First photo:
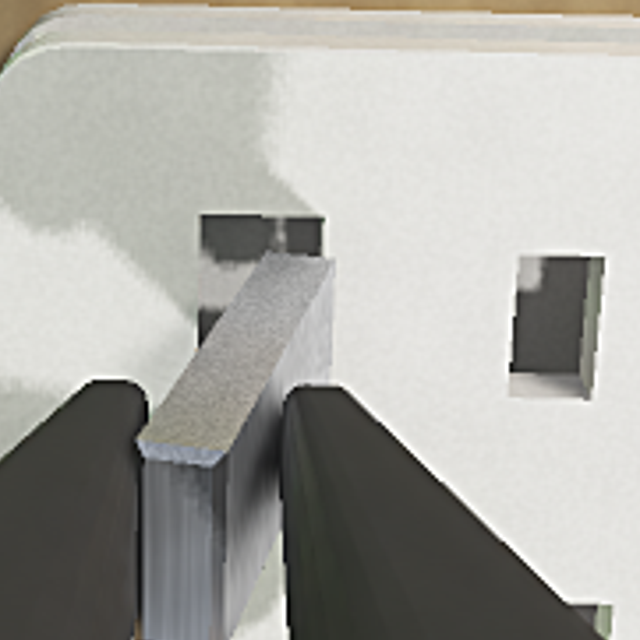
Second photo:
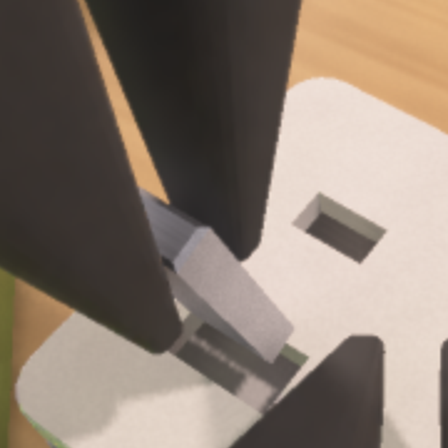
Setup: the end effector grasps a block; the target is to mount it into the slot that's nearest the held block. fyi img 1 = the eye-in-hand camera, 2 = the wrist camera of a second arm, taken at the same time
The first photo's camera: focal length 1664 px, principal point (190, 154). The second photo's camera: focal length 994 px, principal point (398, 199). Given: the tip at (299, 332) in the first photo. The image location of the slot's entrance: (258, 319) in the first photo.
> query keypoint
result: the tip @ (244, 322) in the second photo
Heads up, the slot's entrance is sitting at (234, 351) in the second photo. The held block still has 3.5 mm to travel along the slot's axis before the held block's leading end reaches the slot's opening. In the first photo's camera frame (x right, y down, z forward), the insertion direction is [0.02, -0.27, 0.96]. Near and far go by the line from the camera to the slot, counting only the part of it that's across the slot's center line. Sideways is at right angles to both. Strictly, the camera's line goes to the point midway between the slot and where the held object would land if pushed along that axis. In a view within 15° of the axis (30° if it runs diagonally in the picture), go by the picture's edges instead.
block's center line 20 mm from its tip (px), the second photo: (202, 279)
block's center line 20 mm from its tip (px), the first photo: (250, 422)
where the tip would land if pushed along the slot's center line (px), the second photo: (248, 333)
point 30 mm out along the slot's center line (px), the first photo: (265, 466)
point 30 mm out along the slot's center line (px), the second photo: (199, 246)
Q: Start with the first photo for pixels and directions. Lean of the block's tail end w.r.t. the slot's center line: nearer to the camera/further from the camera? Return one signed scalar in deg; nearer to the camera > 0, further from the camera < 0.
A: 2
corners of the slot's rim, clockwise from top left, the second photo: (207, 292), (309, 357), (263, 415), (159, 346)
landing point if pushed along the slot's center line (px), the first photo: (298, 318)
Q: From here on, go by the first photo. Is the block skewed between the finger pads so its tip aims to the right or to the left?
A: right
